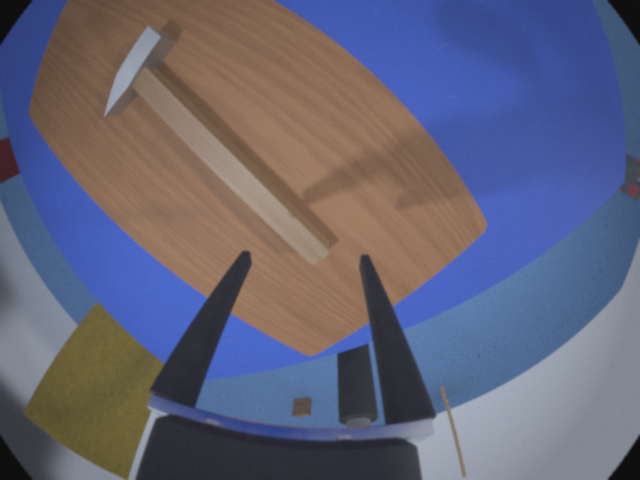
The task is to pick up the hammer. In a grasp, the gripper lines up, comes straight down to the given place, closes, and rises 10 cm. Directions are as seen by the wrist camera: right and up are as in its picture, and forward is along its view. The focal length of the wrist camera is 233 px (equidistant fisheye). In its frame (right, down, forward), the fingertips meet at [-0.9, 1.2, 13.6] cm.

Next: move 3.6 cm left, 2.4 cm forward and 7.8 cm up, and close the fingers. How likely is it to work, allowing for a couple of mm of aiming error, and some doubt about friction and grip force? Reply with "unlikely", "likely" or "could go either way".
unlikely

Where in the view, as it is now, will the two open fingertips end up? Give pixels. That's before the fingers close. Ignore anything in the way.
[220, 152] and [302, 149]

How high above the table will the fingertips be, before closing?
0.8 cm

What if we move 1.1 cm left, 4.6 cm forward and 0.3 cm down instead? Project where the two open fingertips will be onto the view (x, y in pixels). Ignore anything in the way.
[254, 256] and [335, 259]

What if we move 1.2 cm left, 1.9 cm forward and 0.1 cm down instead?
[242, 257] and [336, 260]

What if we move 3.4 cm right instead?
[307, 258] and [413, 260]

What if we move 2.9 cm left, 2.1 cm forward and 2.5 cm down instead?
[223, 289] and [312, 295]

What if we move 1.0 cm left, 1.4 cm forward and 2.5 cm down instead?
[243, 292] and [340, 297]

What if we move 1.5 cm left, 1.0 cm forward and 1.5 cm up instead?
[233, 232] and [333, 235]

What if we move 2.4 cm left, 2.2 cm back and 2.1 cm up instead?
[199, 220] and [318, 222]
